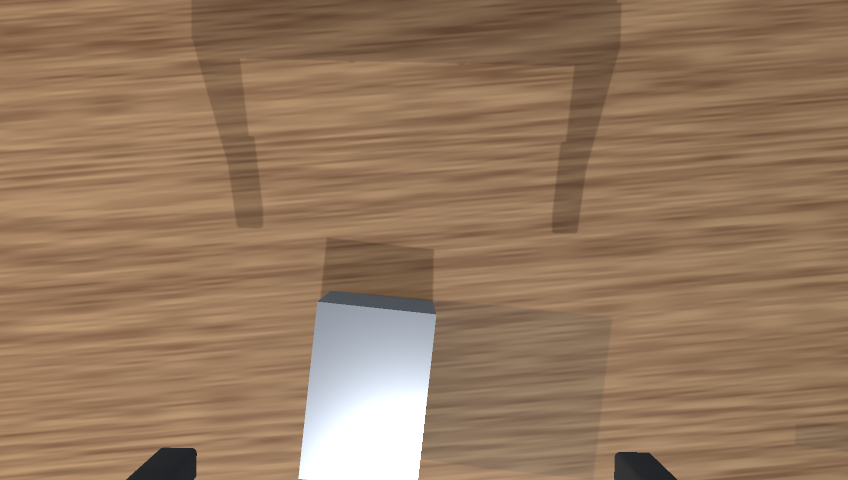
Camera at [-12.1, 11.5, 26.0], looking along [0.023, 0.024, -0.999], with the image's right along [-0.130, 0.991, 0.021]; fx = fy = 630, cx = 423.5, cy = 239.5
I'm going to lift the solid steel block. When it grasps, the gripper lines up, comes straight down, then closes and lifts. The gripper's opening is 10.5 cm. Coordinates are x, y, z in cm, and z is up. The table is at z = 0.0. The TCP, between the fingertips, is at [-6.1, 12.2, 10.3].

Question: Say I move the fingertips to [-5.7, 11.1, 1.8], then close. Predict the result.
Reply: It's held firmly, and lifts cleanly.
